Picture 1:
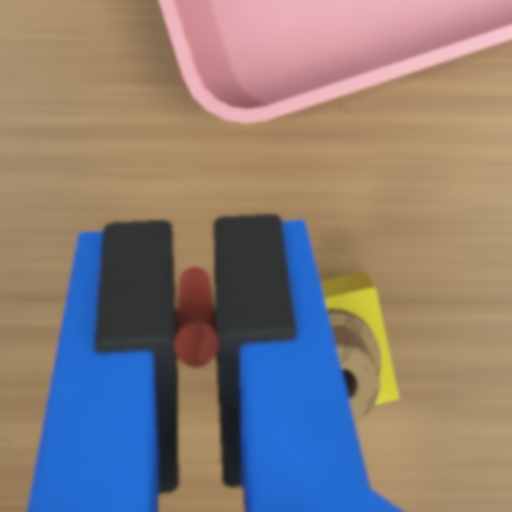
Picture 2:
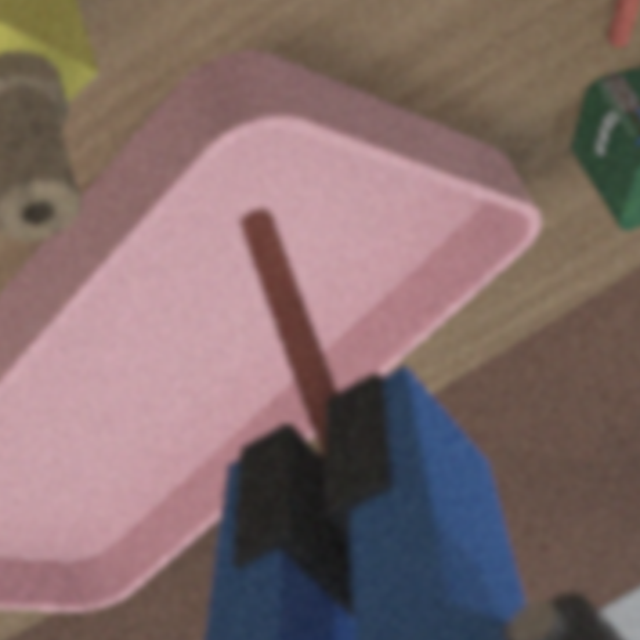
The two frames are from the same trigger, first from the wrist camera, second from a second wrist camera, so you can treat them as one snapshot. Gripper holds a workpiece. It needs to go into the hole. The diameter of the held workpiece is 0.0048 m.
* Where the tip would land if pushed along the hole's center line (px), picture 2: [238, 175]

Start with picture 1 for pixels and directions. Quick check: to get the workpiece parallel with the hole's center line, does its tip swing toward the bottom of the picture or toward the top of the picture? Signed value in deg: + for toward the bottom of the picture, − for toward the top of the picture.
-0.8

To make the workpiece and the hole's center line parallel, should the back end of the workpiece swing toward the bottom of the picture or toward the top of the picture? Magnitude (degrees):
Down, 0.8°
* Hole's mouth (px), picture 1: [341, 385]
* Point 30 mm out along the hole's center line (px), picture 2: [92, 398]

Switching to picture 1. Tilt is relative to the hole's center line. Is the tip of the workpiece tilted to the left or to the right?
The tip is tilted to the left.

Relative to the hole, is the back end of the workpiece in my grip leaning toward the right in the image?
Yes
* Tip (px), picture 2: [256, 219]
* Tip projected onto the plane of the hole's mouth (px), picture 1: [197, 275]
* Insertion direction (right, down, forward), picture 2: [-0.42, -0.72, 0.55]
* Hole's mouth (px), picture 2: [38, 212]

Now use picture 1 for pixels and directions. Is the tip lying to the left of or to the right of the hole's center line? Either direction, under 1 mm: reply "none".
Left

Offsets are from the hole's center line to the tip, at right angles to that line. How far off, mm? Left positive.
23.0 mm
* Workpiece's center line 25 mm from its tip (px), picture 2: [311, 373]
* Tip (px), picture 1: [194, 282]
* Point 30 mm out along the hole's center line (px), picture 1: [356, 434]
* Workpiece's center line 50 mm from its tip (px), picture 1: [196, 337]

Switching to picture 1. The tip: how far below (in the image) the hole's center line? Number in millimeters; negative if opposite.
-17.2
